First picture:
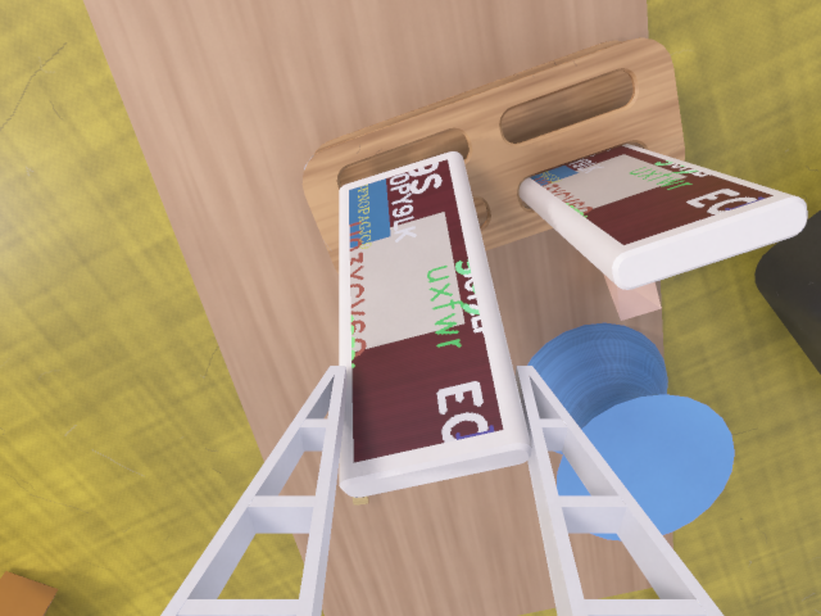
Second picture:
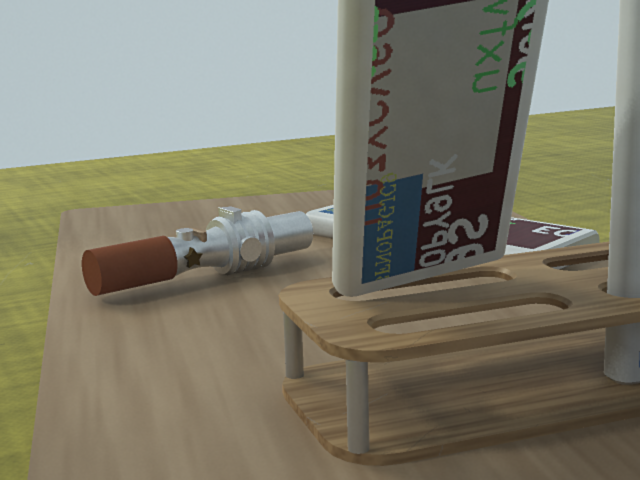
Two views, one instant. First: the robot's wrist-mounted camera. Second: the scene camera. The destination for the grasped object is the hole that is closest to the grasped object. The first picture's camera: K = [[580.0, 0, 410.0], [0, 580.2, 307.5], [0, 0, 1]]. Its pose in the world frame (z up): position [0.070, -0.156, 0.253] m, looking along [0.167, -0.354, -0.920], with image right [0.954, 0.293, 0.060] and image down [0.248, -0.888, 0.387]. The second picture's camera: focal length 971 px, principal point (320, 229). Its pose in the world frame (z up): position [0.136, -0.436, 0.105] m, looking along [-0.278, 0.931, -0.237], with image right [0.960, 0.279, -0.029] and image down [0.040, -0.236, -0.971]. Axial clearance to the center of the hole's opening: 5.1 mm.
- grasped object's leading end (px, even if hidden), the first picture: (400, 177)
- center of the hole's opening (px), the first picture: (404, 166)
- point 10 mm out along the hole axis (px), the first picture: (405, 170)
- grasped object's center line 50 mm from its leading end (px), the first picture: (411, 272)
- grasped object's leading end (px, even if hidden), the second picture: (419, 268)
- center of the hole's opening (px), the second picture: (424, 282)
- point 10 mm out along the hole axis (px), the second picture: (424, 246)
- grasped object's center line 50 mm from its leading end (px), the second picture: (435, 109)
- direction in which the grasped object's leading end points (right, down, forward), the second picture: [-0.01, 0.76, 0.65]
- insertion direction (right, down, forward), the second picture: [0.03, 0.97, 0.24]
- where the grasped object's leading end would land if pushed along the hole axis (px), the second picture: (419, 286)
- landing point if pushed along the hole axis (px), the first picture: (400, 175)

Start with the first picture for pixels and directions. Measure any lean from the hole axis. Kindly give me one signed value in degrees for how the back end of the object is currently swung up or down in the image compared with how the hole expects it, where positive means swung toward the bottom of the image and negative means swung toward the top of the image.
+26.6°

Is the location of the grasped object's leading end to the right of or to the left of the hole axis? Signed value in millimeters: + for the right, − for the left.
-1.7

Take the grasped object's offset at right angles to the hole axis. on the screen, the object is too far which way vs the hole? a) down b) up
a

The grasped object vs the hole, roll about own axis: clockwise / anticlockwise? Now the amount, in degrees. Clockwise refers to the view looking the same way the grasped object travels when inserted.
anticlockwise, 0.8°

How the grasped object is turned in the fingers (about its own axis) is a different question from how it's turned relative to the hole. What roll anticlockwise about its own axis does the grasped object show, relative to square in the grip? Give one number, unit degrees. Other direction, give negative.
17.4

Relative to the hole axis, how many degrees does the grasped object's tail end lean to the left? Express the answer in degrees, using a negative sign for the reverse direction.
-1.5

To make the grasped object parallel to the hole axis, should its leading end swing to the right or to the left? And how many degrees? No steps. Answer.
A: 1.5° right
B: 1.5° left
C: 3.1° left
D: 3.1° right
A

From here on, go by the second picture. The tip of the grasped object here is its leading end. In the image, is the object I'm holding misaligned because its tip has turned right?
No
